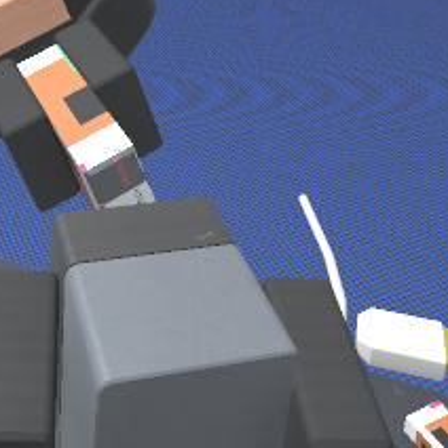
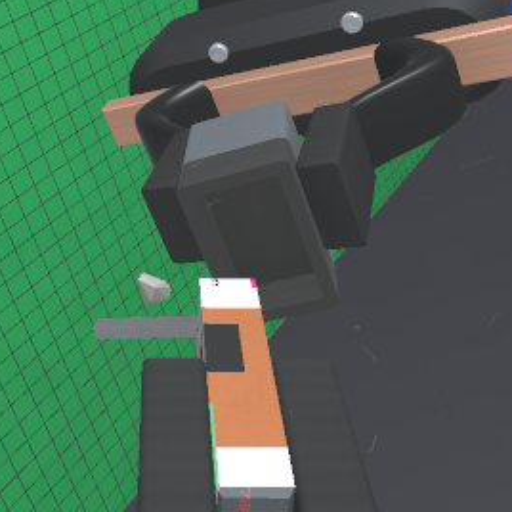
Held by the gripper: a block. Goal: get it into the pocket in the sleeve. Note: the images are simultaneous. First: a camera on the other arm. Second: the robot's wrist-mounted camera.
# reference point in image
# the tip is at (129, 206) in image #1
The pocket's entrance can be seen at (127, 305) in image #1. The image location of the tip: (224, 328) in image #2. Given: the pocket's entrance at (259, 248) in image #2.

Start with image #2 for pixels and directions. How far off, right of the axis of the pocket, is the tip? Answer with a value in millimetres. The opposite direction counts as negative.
-5
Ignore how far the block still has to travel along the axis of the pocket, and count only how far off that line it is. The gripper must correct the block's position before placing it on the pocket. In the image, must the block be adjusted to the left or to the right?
To the right
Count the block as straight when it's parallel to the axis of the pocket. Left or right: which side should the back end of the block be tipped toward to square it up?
Left
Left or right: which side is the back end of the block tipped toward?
Right
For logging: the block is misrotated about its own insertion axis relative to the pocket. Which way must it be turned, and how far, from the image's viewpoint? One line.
counterclockwise 22 degrees
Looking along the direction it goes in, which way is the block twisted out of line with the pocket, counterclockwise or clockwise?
It's twisted 22° clockwise out of line.
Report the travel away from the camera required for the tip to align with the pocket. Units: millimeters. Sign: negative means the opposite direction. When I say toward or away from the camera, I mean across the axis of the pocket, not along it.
-2
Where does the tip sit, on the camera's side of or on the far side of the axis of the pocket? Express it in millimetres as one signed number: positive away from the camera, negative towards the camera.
2
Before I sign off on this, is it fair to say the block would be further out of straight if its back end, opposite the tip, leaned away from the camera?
No
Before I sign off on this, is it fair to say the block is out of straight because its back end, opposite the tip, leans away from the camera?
No
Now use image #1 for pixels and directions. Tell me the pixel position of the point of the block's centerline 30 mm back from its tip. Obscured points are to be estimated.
(63, 107)
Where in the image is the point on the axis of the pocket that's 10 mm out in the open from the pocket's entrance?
(108, 252)
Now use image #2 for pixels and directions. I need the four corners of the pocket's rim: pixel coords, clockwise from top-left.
(192, 197), (278, 175), (323, 297), (242, 315)
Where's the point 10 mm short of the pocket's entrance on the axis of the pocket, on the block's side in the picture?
(258, 286)
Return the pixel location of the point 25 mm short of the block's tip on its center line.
(240, 470)
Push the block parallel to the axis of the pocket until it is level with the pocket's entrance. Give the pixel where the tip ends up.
(229, 253)
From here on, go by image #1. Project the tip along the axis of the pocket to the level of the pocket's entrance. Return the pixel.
(167, 297)
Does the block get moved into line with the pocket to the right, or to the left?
left
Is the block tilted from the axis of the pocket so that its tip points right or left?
right
